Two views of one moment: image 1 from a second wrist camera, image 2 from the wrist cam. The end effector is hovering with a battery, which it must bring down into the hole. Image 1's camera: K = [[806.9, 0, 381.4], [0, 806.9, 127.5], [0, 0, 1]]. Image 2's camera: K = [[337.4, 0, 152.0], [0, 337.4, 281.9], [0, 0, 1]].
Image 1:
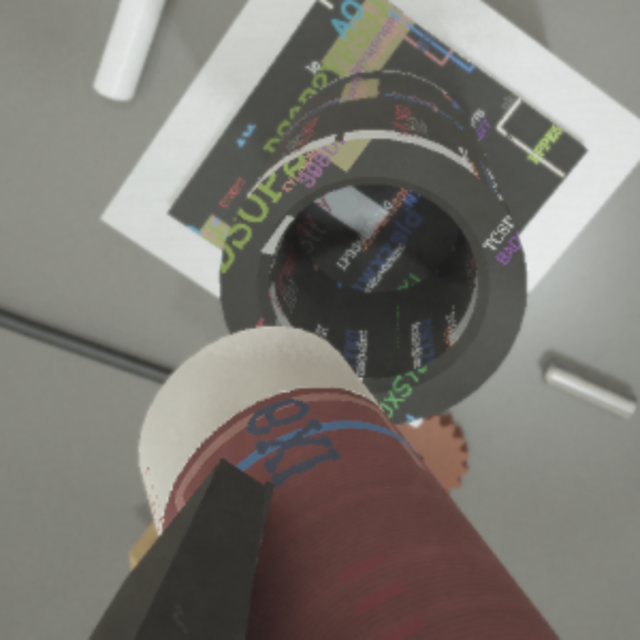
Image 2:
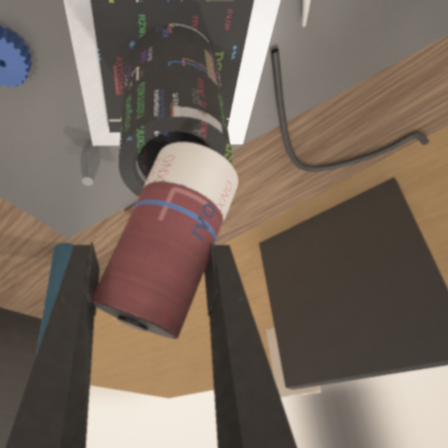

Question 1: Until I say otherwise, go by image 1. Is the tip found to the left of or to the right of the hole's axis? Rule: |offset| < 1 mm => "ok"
Left

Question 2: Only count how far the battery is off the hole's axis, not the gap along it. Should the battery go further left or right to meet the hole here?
right

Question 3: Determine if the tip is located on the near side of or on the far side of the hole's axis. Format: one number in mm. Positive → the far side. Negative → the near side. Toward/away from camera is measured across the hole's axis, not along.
11

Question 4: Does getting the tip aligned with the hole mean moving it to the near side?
Yes

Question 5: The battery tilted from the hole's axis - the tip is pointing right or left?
Left

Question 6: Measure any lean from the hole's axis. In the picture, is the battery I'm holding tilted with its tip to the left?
Yes

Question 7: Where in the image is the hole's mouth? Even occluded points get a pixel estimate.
[373, 288]

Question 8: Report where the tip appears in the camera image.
[252, 426]

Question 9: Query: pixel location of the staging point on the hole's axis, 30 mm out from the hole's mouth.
[365, 413]

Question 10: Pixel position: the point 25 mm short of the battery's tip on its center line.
[332, 585]

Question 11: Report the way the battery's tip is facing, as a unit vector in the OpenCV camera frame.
[-0.43, -0.25, 0.87]

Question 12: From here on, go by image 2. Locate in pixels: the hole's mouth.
[174, 167]

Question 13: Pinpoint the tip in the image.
[197, 172]

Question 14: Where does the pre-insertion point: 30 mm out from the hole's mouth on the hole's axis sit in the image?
[177, 231]

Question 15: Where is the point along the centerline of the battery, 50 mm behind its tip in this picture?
[133, 321]

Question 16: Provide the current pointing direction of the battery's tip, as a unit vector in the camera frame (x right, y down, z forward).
[0.38, -0.89, 0.23]

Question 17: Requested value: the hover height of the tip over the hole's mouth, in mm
19 mm

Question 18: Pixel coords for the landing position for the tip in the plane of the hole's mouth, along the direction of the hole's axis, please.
[193, 131]

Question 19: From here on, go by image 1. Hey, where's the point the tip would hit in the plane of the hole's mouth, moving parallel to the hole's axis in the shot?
[276, 348]
